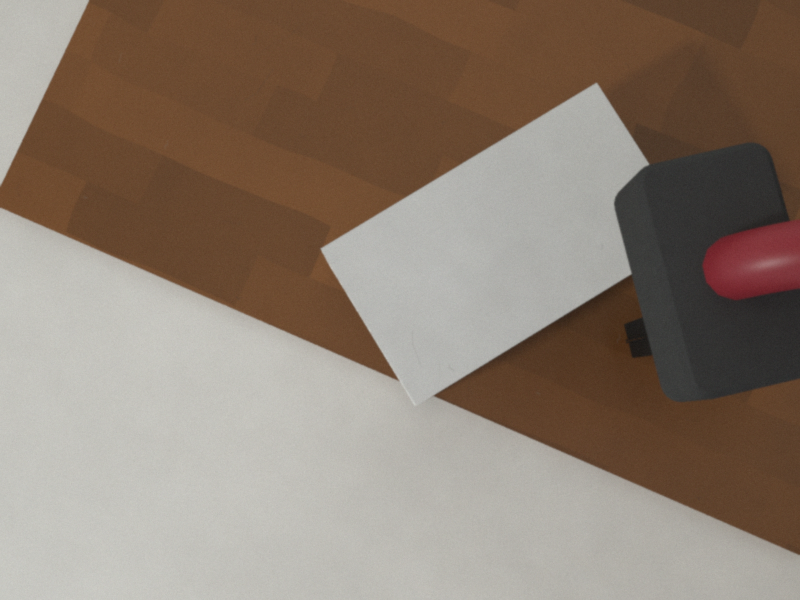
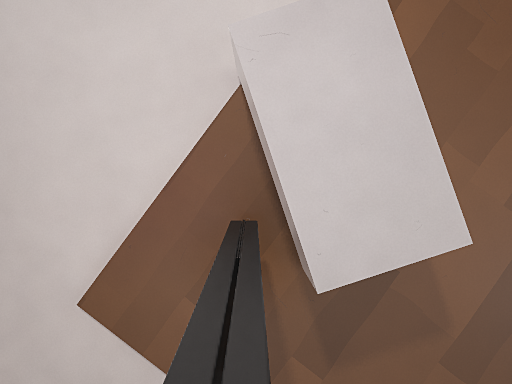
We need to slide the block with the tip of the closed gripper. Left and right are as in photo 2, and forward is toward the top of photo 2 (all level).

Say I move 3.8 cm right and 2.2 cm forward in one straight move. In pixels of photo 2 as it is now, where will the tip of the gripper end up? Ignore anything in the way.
[323, 187]

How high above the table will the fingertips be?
1.5 cm

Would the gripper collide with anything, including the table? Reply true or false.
true
